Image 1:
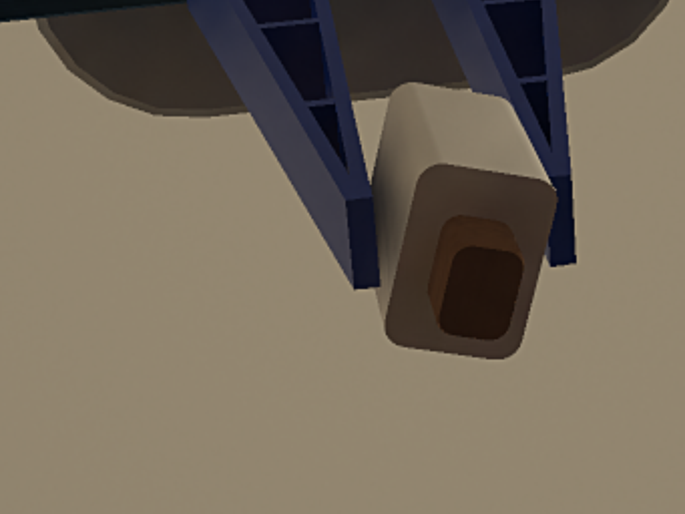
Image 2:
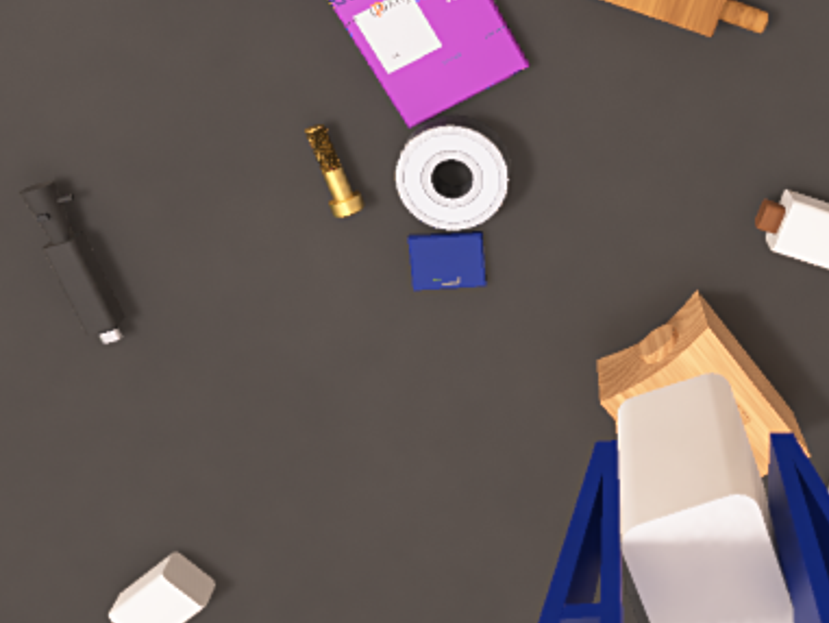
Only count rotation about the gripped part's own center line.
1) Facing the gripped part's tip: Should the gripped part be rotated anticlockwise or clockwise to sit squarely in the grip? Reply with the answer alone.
Anticlockwise
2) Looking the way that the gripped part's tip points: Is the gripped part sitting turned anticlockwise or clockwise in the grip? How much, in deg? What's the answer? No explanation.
Anticlockwise, 16.7°
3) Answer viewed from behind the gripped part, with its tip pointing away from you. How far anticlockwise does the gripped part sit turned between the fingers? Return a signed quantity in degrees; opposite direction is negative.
16.7
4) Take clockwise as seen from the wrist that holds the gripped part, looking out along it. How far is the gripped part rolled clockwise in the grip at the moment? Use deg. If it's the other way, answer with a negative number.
-16.7
